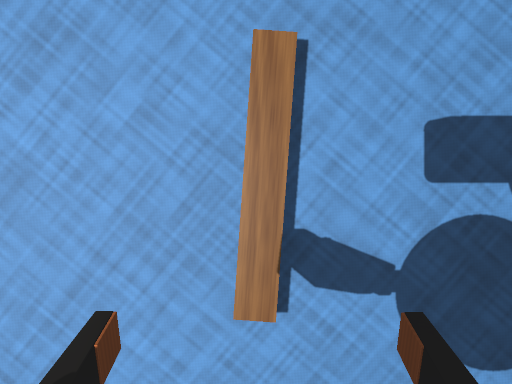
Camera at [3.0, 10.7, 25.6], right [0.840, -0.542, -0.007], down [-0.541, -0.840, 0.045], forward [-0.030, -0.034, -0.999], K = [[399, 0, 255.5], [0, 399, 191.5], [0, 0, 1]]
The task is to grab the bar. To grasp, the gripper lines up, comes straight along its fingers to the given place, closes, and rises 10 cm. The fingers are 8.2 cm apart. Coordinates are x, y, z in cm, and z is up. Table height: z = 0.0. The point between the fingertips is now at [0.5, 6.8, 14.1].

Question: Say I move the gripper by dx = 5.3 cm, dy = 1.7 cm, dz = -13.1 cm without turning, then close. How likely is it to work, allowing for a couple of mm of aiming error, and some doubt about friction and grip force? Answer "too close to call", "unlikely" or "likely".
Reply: unlikely
